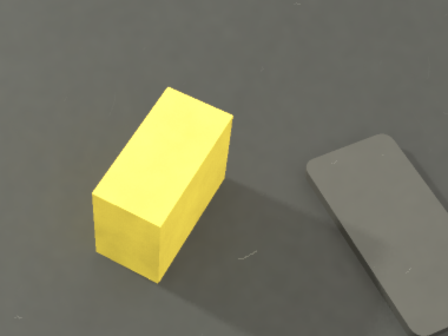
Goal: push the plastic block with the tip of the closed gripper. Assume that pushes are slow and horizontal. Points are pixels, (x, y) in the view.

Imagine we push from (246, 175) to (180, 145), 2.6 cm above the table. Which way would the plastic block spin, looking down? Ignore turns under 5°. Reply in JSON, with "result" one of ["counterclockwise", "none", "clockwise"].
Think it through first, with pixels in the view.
In the view, it goes mostly left.
The center of mass is at (163, 185). Projected to the push's height, it's at (162, 192).
The push's line passes above the center of mass.
Pushing left, above the center of mass, turns it counterclockwise.
Answer: {"result": "counterclockwise"}
